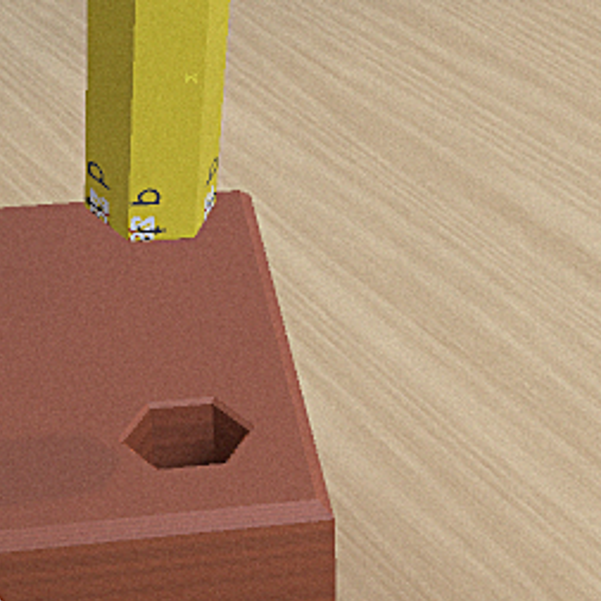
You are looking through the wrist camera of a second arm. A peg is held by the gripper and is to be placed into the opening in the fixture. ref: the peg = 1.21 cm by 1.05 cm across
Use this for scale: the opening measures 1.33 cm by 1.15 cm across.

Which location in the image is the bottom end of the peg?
(150, 208)
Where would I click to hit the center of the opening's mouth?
(186, 432)
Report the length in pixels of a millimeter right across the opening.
9.6
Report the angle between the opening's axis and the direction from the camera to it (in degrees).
55.6
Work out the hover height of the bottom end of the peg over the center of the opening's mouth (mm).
30.4
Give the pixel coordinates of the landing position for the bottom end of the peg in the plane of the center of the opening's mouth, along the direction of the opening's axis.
(173, 478)
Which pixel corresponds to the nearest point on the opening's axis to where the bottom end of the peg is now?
(165, 166)
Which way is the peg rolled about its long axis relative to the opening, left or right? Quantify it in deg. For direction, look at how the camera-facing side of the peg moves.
5.0° right
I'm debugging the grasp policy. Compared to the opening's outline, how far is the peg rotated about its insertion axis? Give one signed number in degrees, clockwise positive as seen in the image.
-5.0°
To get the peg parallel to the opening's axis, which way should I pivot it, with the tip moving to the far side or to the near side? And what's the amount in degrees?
8.1° to the near side
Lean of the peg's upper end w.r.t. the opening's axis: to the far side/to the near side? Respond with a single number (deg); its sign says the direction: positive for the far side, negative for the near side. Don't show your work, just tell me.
-8.1
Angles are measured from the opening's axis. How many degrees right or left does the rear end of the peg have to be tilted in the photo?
6.0° left.
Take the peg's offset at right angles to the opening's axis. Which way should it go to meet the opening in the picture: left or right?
Right
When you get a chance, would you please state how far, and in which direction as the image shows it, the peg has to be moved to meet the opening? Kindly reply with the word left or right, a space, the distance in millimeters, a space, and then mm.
right 1.7 mm
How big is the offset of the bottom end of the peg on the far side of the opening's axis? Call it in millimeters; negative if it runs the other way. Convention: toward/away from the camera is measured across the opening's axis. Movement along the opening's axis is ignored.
-8.1
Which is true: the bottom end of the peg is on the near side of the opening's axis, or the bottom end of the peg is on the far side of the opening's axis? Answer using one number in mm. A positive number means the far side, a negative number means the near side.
-8.1
